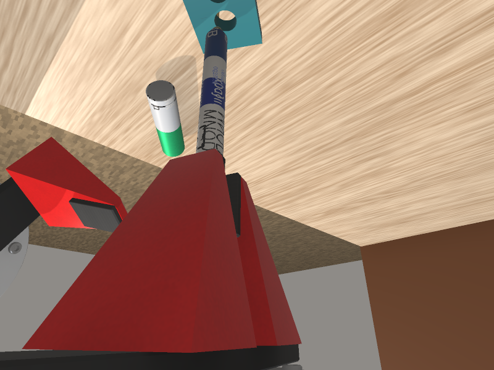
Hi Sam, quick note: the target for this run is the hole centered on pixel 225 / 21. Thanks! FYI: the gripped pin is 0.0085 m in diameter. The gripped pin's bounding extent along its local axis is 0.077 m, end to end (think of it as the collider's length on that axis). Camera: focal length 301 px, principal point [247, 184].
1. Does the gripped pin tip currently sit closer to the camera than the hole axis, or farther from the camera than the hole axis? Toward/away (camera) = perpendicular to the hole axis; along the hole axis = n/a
farther

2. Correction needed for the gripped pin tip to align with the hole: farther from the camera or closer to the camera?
closer

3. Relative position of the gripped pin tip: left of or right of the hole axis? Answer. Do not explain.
left

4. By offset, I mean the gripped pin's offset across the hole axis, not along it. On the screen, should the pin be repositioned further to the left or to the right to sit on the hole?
It should be repositioned further to the right.

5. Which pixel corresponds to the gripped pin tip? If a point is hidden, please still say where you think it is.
[217, 30]

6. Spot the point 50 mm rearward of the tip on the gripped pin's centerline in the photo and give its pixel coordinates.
[210, 132]

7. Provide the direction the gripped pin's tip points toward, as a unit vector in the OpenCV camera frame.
[0.00, -0.89, 0.45]

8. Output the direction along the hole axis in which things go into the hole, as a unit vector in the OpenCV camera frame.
[0.00, -0.89, 0.45]

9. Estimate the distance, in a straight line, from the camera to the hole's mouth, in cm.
13.5 cm

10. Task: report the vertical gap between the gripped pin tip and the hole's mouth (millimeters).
2 mm

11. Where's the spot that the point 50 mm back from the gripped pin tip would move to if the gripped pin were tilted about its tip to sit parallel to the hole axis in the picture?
[210, 132]

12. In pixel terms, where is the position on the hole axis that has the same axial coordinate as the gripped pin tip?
[225, 25]

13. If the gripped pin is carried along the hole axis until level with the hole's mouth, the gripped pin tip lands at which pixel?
[217, 26]
